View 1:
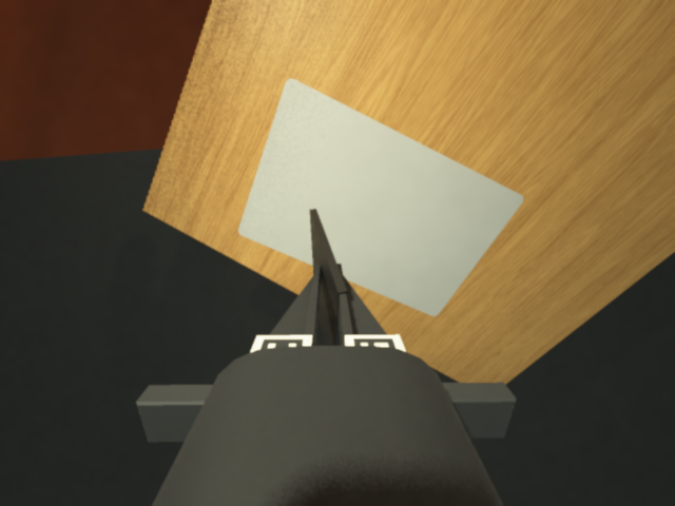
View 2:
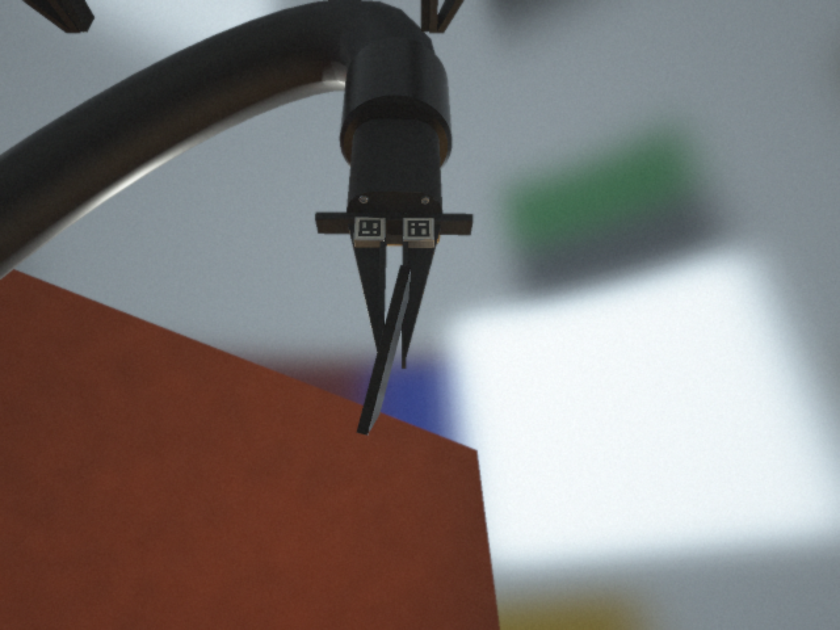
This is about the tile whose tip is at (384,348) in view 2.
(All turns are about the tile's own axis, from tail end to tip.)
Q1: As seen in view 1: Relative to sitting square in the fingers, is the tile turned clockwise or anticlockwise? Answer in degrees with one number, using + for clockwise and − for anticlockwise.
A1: -14

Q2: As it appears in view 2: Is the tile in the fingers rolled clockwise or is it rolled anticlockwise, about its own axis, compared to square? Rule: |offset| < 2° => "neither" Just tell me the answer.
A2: clockwise
